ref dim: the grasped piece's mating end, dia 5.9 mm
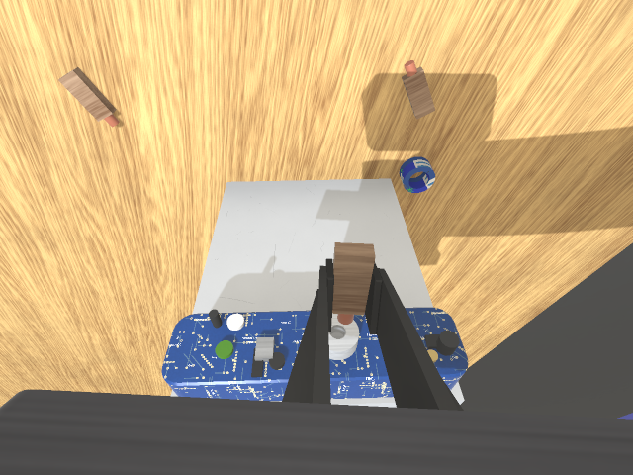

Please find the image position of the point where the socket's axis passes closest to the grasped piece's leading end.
(339, 317)
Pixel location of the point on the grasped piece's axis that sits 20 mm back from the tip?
(350, 280)
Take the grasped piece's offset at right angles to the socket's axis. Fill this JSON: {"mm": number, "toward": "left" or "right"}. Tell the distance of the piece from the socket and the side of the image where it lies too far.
{"mm": 2.2, "toward": "right"}
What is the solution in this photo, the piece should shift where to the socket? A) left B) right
A
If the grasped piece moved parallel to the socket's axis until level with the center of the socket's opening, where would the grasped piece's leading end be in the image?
(343, 331)
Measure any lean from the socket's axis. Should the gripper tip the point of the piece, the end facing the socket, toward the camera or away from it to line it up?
Away from it
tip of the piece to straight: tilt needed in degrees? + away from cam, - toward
+7°
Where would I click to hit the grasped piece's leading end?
(345, 318)
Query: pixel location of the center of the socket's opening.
(337, 331)
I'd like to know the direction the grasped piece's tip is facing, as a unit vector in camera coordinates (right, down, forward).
[-0.03, 0.78, 0.63]
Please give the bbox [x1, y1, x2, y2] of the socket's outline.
[330, 324, 345, 338]
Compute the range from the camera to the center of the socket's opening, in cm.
13.3 cm
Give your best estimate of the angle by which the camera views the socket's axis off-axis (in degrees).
29
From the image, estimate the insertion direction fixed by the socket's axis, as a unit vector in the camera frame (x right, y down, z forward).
[0.00, 0.70, 0.71]
